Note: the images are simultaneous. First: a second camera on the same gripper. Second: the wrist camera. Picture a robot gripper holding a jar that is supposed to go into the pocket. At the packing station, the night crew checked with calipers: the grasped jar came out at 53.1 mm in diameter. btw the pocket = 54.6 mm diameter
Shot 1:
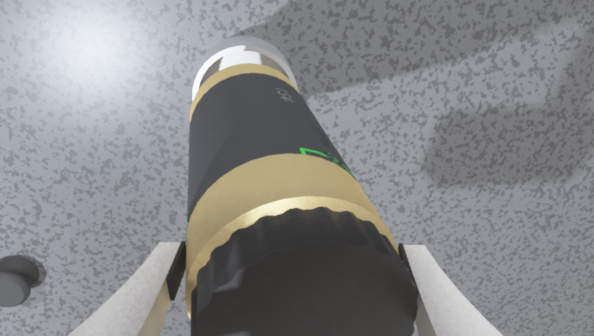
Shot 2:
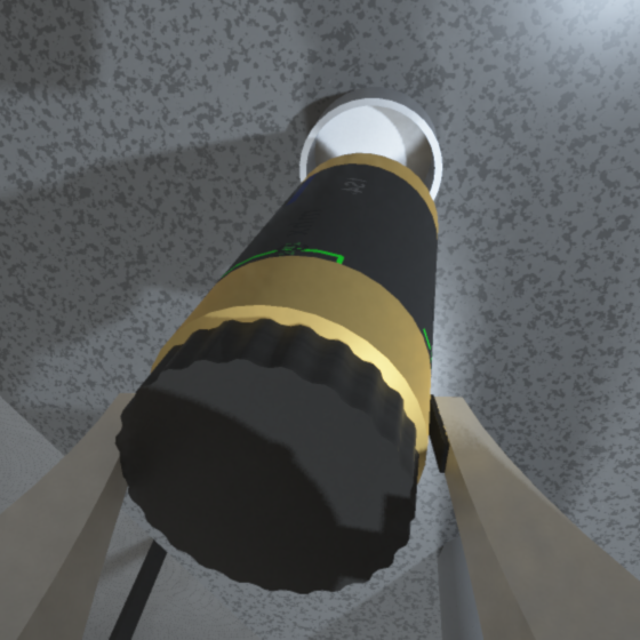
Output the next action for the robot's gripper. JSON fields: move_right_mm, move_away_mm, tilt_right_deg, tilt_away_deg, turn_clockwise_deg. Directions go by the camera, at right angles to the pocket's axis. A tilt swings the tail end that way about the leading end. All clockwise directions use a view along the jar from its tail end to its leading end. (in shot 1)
{"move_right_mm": -0.1, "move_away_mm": 5.9, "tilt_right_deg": -4, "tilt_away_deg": -2, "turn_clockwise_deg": 0}
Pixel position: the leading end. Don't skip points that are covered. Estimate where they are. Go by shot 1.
(248, 118)
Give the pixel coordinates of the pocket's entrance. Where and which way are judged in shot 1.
(246, 99)
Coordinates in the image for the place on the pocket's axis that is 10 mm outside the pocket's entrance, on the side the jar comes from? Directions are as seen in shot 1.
(246, 104)
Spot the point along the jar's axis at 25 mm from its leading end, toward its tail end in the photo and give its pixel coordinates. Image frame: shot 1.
(254, 140)
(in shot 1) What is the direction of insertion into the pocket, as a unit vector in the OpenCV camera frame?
[-0.13, -0.45, 0.88]
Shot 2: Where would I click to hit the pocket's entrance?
(369, 172)
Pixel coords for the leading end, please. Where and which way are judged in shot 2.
(362, 225)
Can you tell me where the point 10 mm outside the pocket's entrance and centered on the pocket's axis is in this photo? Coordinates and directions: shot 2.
(368, 179)
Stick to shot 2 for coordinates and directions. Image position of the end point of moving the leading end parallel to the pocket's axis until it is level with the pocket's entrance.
(368, 185)
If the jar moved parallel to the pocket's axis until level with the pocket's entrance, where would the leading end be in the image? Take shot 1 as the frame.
(245, 89)
